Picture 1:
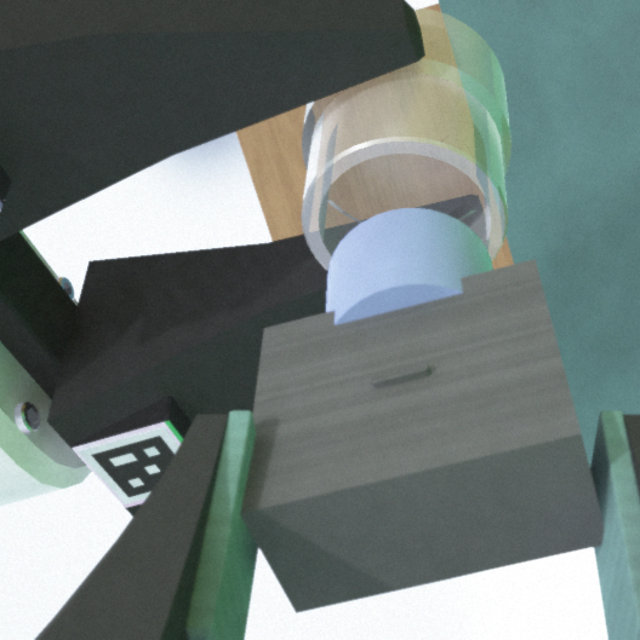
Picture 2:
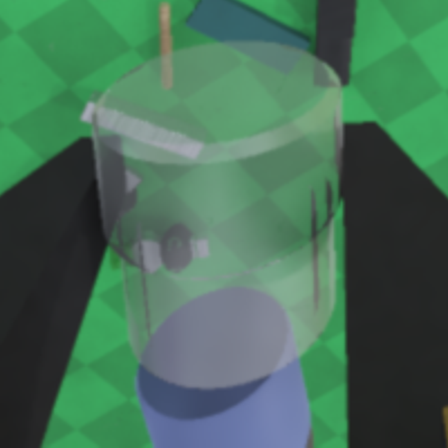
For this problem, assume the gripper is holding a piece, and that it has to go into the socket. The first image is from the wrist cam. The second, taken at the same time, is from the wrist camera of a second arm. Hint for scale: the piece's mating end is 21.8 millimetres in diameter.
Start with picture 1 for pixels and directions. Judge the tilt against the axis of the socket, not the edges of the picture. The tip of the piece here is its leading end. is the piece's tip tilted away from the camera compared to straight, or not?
yes
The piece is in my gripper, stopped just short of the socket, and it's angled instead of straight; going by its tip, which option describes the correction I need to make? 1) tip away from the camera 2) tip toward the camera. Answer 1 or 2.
2
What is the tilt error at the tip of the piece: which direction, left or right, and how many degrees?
Left, 3°
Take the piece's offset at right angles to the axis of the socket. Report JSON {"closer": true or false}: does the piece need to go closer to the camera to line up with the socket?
{"closer": true}
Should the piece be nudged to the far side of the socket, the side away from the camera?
No
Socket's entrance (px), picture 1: (404, 225)
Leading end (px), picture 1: (410, 276)
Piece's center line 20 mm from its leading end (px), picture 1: (417, 371)
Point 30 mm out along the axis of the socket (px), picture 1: (400, 391)
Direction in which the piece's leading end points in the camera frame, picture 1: [-0.05, -0.59, 0.81]
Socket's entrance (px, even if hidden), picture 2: (235, 304)
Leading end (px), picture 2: (214, 347)
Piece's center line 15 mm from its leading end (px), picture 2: (234, 420)
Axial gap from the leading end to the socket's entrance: 7 mm
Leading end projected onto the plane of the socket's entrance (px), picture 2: (211, 307)
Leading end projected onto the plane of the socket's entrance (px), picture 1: (411, 243)
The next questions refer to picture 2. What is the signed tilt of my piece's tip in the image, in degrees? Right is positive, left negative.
-8°
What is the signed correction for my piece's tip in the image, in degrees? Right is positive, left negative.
8°
